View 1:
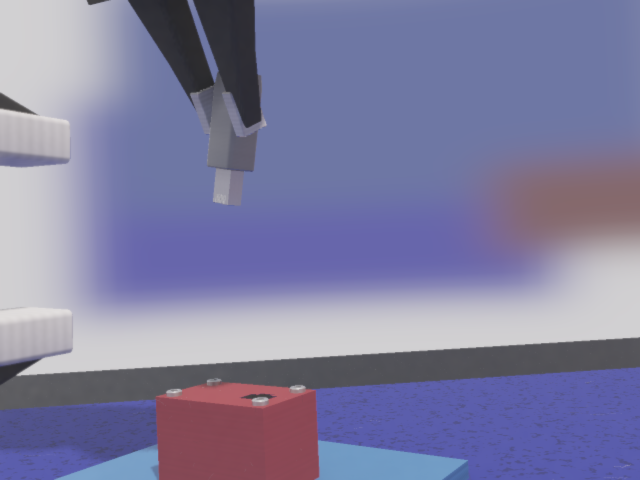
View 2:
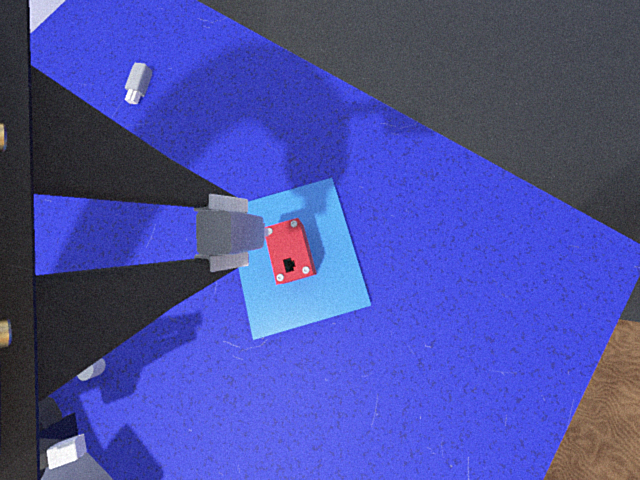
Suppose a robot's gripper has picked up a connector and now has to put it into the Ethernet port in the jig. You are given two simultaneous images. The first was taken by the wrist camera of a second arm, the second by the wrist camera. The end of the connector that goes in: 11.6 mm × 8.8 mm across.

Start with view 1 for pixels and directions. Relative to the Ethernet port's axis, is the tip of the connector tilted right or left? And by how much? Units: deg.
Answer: 8.1° left
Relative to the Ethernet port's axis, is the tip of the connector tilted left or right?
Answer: Left
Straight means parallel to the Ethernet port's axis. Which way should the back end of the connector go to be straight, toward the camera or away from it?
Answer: Away from the camera, by 8.1°.
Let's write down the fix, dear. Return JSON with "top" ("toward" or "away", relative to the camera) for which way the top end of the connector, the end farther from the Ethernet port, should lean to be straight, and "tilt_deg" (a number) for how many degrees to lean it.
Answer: {"top": "away", "tilt_deg": 8.1}
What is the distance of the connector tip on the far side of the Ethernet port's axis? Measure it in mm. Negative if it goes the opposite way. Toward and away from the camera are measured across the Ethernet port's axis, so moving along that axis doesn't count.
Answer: 13
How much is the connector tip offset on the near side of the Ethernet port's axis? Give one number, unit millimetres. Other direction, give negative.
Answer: -13
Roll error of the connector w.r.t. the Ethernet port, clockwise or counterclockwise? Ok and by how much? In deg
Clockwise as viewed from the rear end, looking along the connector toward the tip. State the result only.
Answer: 15.6° clockwise
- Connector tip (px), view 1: x=226, y=204
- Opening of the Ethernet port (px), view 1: x=258, y=397
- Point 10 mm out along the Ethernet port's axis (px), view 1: x=257, y=372
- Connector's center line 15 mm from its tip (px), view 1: x=230, y=169
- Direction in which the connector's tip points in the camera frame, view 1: [-0.11, 0.99, 0.10]
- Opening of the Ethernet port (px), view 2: x=288, y=265
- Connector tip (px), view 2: x=259, y=232
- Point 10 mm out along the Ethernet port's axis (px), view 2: x=286, y=264
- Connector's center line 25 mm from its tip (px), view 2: x=244, y=232
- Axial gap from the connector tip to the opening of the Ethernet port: 80 mm
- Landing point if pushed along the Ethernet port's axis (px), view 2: x=288, y=248
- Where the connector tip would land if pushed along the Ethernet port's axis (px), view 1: x=234, y=392
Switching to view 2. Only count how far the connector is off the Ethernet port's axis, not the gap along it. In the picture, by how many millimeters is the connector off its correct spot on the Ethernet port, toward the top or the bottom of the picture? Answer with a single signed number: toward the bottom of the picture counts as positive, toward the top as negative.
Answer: -16 mm
